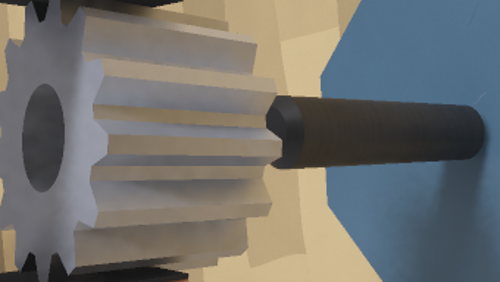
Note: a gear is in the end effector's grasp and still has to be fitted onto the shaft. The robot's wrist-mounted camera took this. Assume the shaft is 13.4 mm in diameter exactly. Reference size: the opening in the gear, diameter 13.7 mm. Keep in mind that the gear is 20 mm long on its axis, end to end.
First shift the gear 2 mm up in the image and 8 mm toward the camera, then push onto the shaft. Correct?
Not yet. That move goes the wrong way. Swing the gear's tail end 3° down in the image and 2° toward the camera, pivoting on its leading end. Shift the gear 2 mm up in the image and 8 mm away from the camera. Then slide it straight on.

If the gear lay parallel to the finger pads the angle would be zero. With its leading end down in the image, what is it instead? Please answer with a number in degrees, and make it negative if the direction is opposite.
2
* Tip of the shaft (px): (269, 132)
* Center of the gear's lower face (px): (210, 143)
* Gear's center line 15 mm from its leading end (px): (90, 139)
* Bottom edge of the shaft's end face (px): (270, 158)
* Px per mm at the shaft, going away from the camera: 3.5
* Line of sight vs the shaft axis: 57°
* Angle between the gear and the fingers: 2°
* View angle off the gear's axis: 64°

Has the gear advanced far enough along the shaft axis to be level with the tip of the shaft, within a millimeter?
No
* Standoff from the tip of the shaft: 14 mm
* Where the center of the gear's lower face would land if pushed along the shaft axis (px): (297, 141)
